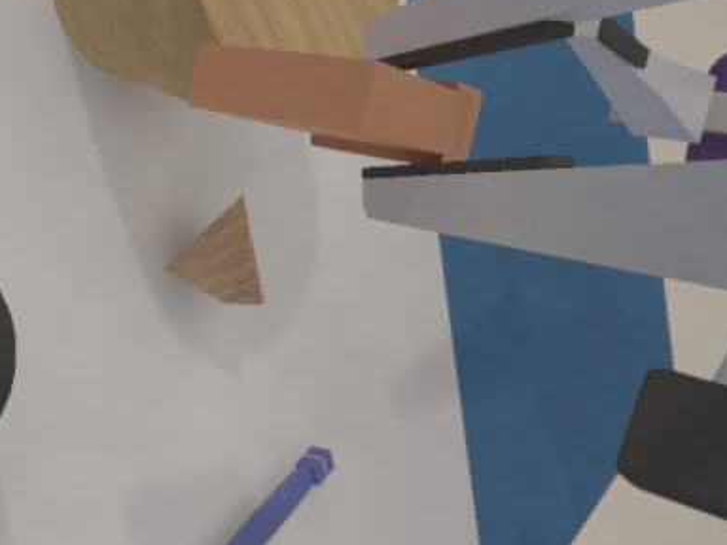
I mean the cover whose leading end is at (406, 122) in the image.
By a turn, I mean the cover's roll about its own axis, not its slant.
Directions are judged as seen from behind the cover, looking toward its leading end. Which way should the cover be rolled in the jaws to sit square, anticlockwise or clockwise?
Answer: anticlockwise
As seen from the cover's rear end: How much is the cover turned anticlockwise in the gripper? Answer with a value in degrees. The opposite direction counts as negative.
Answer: -12
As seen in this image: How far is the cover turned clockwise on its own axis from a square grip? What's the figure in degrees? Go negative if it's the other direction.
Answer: 12
